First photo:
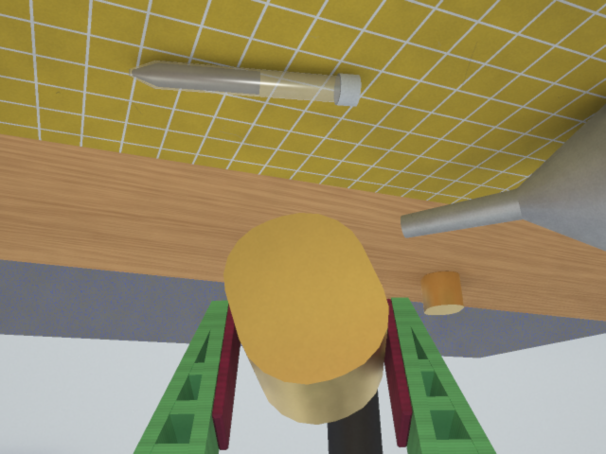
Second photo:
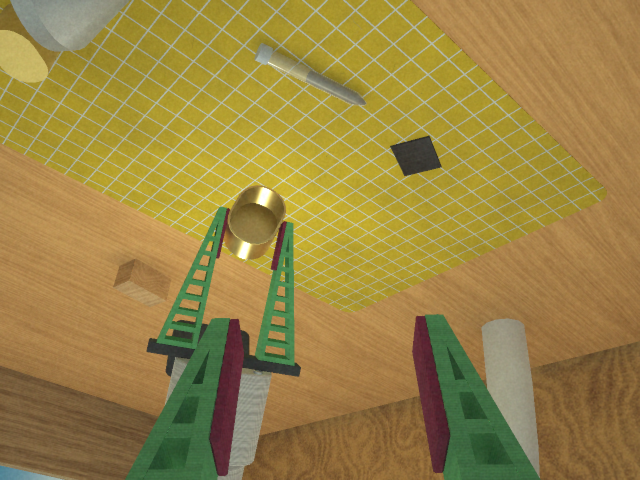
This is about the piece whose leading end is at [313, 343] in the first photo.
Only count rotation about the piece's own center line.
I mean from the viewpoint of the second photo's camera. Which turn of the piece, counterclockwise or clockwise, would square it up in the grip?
Counterclockwise
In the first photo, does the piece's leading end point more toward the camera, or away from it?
Away
